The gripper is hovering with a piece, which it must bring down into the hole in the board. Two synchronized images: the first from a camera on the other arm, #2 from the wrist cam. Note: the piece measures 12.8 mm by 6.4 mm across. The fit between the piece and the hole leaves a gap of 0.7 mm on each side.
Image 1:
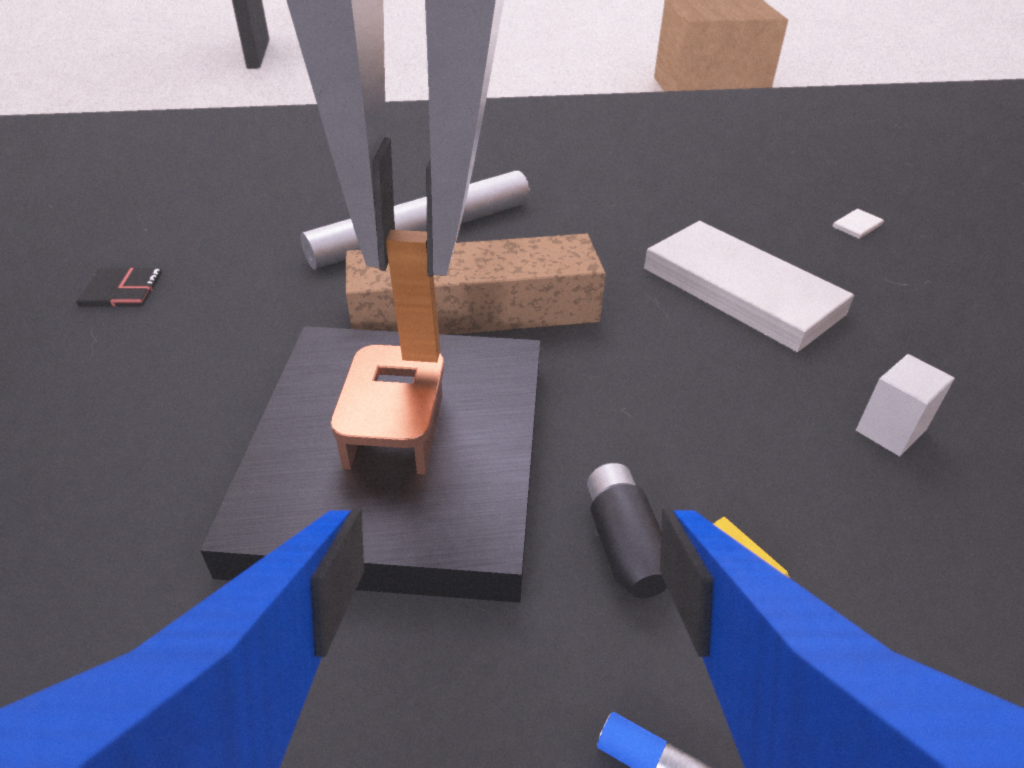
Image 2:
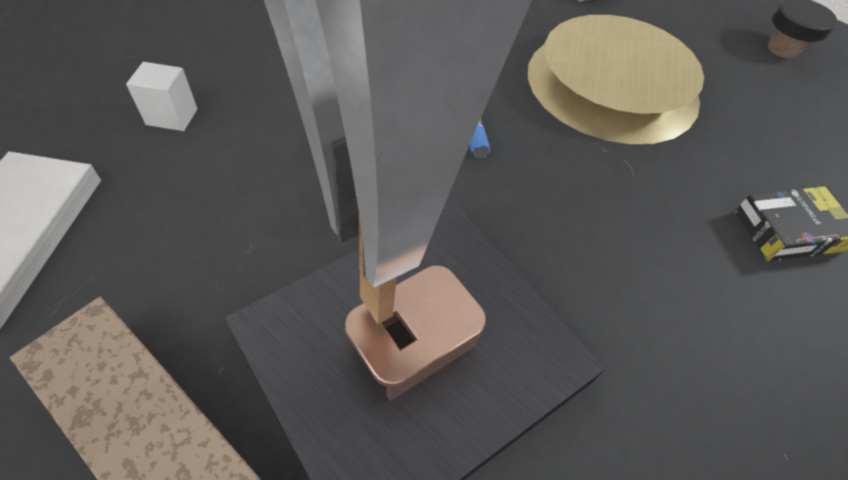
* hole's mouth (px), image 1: (395, 374)
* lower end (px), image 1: (421, 355)
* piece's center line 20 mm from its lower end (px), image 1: (416, 311)
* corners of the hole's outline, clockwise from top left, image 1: (378, 366), (416, 368), (412, 382), (373, 380)
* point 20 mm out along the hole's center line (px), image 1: (389, 330)
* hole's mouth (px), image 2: (398, 329)
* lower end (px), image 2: (376, 306)
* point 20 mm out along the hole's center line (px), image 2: (400, 303)
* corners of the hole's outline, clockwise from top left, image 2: (379, 319), (396, 309), (417, 338), (400, 349)
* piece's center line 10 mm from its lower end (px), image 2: (376, 293)
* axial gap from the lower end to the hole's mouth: 0.6 cm
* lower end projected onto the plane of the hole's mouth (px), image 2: (376, 314)
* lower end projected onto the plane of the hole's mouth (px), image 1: (422, 369)
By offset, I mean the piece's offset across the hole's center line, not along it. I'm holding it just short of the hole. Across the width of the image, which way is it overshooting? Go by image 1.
To the right.
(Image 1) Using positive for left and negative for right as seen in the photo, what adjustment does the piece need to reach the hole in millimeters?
+10 mm
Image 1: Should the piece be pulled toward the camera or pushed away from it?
pulled
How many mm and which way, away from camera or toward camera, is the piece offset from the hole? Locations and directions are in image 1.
1 mm away from the camera.
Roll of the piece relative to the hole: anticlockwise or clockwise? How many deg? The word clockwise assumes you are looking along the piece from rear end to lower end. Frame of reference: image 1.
2 deg clockwise
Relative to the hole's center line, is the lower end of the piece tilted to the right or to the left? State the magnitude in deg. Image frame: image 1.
1 deg right
